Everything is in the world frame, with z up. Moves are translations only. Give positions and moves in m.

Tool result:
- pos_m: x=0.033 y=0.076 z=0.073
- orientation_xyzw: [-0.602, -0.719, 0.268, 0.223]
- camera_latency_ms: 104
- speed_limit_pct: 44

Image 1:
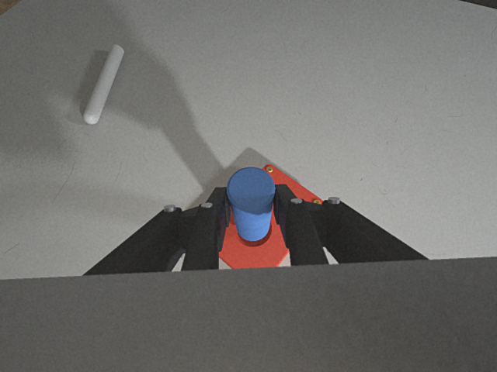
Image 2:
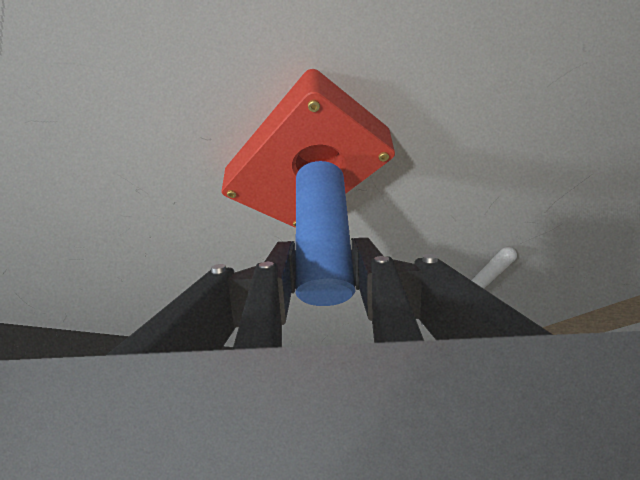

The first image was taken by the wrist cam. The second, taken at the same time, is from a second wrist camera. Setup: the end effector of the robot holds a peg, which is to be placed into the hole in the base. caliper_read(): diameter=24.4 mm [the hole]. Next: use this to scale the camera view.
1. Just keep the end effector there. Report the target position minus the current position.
x=0.000 y=0.000 z=0.000

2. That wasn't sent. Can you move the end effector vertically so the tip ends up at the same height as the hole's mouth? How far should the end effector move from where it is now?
x=0.000 y=0.000 z=-0.008
